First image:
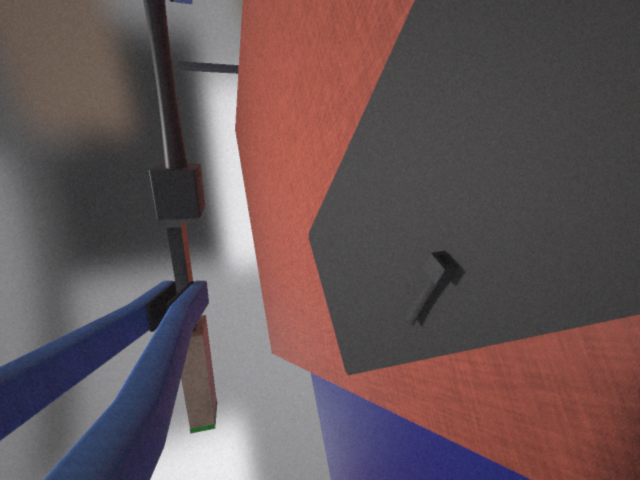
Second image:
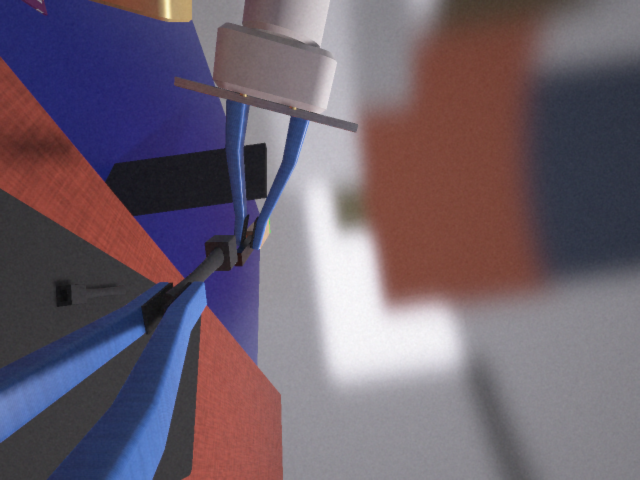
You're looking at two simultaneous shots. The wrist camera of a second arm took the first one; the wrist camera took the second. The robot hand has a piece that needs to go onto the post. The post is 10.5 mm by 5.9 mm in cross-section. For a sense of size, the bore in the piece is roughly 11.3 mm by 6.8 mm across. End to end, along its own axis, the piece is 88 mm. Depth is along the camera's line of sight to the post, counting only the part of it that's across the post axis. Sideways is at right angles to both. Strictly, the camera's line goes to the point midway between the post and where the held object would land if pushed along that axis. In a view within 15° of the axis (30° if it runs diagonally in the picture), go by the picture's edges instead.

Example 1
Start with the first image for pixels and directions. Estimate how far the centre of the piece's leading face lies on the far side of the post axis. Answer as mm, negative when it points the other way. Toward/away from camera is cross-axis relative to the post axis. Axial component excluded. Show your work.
The first image: leading end at (183, 212), post at (176, 223)
The second image: leading end at (225, 248), post at (238, 259)
Let g be the gap along the axis, d the offset away from the first image's camera, and s the offset to the right in the first image
s ≈ 3.4 mm
In the first image it looks 4.4 mm out along the axis: 0.96 g + 0.28 d = 4.4
In the second image it looks -11.8 mm across the axis (right is positive): 0.76 d - 0.65 s = -11.8
Solving: g = 8.3 mm, d = -12.6 mm
Final answer: -12.6
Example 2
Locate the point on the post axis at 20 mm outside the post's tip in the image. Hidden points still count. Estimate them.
(169, 179)
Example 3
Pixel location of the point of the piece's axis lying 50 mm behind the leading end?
(164, 75)
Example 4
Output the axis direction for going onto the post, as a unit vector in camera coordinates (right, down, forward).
[-0.03, 0.94, 0.35]
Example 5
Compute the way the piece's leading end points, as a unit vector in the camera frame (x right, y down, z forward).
[-0.03, 0.94, 0.35]
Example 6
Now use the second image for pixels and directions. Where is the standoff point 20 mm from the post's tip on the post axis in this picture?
(231, 269)
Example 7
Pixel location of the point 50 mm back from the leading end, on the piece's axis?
(200, 274)
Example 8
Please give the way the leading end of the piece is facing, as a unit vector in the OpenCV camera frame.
[-0.01, -0.27, 0.96]
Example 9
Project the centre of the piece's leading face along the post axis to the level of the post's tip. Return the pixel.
(229, 245)
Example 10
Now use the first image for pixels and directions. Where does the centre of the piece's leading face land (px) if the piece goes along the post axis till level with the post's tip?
(185, 231)
